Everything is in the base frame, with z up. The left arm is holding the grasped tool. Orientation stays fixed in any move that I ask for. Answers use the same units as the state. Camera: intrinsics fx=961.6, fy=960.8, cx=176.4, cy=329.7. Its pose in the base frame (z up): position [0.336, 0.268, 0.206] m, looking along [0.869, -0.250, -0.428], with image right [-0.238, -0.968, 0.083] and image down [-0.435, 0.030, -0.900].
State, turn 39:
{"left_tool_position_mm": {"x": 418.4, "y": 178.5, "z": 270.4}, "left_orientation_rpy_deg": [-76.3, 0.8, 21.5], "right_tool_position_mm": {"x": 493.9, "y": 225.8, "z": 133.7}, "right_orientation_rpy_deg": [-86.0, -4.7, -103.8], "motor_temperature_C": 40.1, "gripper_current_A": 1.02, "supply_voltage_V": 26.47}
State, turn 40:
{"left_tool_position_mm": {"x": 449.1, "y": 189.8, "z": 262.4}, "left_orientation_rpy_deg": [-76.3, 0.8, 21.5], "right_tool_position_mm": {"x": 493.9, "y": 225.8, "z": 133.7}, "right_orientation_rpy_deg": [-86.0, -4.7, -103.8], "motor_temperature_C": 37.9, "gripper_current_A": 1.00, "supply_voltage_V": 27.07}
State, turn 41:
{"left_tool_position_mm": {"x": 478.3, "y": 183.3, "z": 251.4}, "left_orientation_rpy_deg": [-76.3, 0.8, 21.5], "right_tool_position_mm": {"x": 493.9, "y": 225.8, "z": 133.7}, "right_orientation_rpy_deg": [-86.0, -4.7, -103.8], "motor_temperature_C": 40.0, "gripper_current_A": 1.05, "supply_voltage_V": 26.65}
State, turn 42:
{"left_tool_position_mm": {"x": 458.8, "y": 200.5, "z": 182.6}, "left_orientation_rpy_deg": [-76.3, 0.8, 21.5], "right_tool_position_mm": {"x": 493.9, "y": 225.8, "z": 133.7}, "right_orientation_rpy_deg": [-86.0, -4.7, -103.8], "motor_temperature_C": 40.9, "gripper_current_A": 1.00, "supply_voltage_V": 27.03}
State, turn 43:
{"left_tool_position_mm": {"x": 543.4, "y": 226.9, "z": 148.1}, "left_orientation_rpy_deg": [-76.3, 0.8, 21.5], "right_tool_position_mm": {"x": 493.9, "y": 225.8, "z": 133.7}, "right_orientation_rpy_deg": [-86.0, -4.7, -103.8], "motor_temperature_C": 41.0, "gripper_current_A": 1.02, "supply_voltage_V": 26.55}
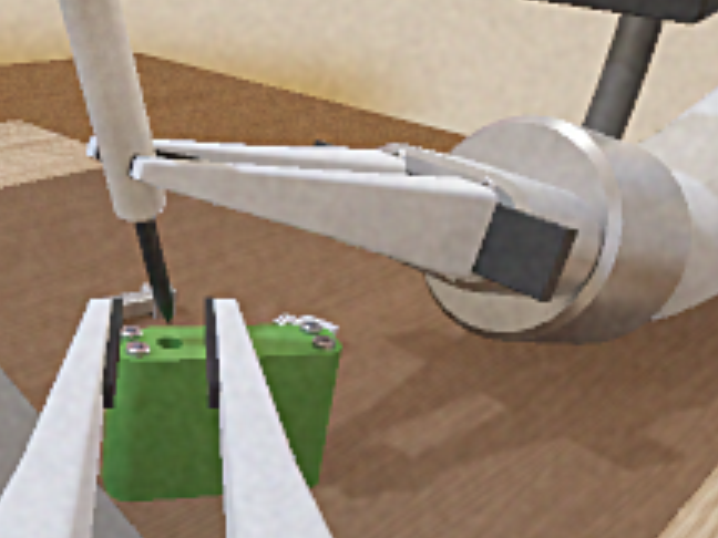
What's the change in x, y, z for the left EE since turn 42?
{"x": 84.6, "y": 26.4, "z": -34.5}
